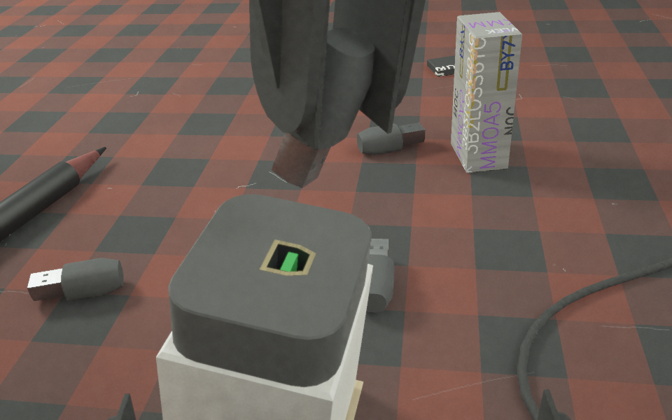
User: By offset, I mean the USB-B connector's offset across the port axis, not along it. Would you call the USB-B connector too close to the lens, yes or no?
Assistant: No

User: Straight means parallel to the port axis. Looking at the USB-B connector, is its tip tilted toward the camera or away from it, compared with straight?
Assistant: away

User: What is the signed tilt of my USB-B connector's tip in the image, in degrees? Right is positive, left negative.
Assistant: -15°

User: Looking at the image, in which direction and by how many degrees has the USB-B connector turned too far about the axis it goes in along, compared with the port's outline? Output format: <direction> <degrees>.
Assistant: clockwise 20

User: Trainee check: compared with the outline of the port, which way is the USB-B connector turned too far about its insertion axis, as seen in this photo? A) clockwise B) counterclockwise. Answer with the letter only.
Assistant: A
